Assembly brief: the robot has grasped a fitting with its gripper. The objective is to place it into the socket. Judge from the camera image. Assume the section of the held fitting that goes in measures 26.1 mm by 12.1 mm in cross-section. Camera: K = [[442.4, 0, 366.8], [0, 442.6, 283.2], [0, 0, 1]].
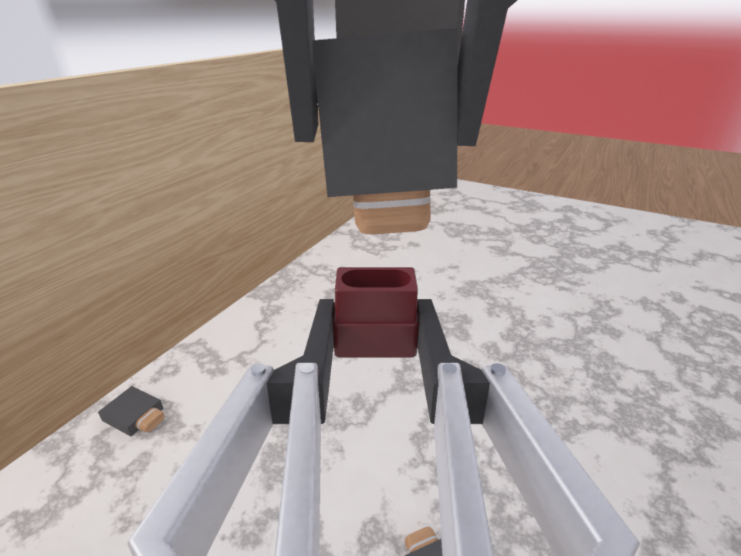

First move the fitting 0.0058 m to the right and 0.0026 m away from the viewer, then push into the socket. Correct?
No. That move goes the wrong way. Swing the fitting's back end 5° to the right and 13° toward the viewer, pivoting on its tip. Shift the fitting 0.0058 m to the left and 0.0026 m away from the viewer. Then push it straight in.

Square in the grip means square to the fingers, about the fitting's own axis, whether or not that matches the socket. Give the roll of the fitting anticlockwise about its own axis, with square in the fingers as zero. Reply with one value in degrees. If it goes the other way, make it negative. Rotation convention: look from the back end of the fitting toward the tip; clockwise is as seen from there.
-1

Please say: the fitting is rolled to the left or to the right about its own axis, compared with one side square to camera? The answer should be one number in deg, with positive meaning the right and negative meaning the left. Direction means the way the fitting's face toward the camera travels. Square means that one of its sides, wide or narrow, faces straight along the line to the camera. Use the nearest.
+2

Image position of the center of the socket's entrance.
[376, 278]

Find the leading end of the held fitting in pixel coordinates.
[393, 229]

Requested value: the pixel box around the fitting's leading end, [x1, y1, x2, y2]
[360, 224, 426, 234]

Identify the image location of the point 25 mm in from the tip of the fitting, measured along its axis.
[389, 154]

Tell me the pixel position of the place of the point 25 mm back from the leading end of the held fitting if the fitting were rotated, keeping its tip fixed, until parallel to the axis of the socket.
[395, 158]

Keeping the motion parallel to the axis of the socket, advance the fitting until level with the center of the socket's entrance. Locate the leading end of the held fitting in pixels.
[391, 282]
